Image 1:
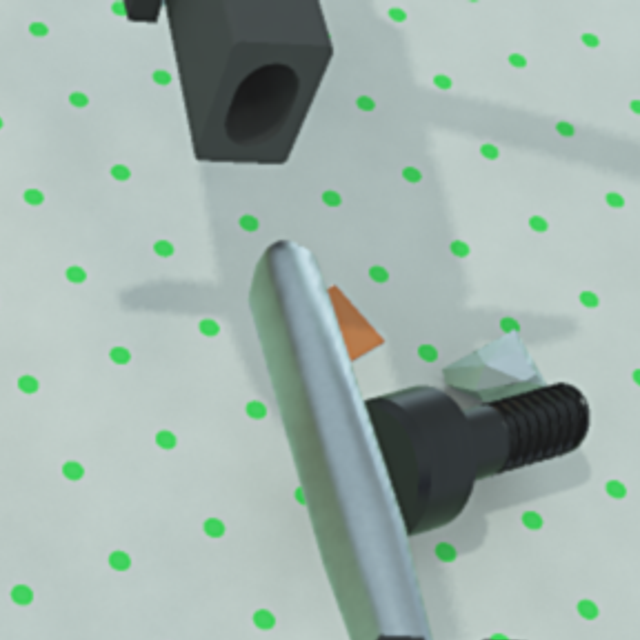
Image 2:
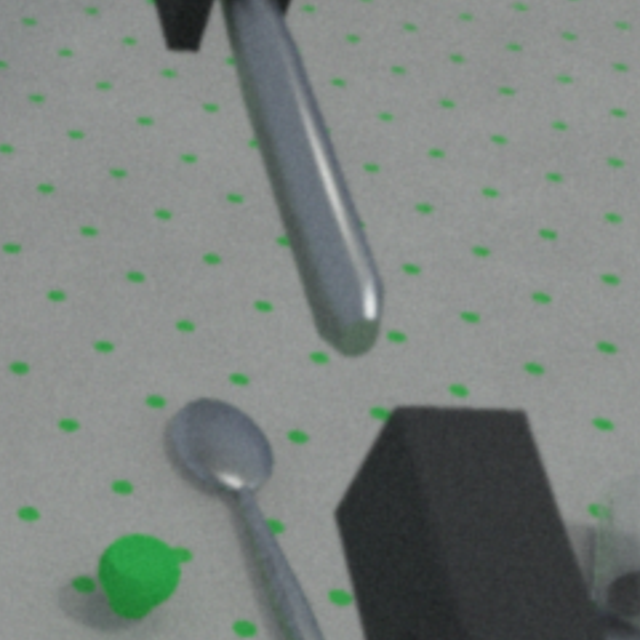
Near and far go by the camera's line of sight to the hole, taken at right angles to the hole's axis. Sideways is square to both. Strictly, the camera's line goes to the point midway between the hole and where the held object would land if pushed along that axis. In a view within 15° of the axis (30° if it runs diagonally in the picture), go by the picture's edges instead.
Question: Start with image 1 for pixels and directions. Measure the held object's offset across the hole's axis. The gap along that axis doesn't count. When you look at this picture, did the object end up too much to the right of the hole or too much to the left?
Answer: left
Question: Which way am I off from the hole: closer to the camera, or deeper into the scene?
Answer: Deeper into the scene.
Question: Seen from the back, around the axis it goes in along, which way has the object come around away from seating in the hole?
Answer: Clockwise
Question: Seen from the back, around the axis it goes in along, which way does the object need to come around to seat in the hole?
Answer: Counterclockwise
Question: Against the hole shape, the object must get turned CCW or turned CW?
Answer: CCW
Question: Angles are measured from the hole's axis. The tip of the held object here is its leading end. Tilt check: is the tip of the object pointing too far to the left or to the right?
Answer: left
